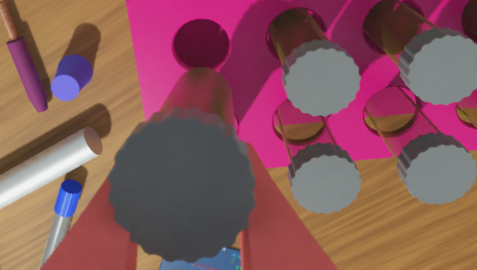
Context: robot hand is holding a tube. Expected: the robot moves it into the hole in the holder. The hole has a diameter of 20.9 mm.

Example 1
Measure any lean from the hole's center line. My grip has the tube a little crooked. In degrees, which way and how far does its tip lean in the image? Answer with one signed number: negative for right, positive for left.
-3°

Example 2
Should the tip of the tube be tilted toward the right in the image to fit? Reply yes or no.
no

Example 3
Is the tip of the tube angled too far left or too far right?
Too far right

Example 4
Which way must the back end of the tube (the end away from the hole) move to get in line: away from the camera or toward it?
Away from the camera

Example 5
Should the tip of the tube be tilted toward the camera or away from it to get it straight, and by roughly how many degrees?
Toward the camera, 16°

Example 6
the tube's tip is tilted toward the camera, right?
no
